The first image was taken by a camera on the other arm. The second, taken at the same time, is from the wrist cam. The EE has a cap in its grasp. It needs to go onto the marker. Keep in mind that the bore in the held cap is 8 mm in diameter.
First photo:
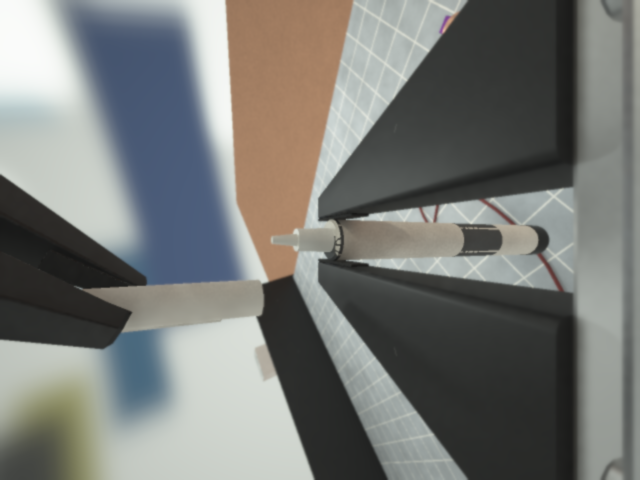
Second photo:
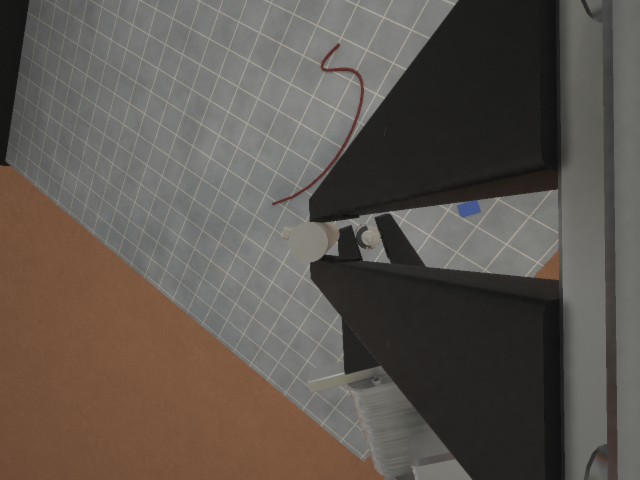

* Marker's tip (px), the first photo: (272, 240)
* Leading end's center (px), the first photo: (260, 297)
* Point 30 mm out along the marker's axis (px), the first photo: (139, 240)
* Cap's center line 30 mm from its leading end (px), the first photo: (137, 307)
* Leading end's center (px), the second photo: (327, 234)
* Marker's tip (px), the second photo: (370, 239)
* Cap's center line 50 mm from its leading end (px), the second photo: (308, 242)
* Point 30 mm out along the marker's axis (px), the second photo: (375, 244)
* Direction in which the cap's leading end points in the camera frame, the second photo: [0.13, -0.06, 0.99]
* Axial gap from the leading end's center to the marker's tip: 1.6 mm
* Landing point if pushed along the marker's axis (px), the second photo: (327, 234)
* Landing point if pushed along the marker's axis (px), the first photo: (265, 296)
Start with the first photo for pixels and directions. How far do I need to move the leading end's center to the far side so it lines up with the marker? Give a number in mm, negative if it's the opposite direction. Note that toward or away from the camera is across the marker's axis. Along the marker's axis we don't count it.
-9.4
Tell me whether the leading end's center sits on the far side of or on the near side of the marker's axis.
Far side
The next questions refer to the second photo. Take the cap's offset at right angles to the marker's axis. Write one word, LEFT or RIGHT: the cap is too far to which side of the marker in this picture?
LEFT
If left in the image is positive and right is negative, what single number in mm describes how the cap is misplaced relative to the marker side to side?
+18.1 mm
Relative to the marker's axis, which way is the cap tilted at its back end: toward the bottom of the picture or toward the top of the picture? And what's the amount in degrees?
0 degrees
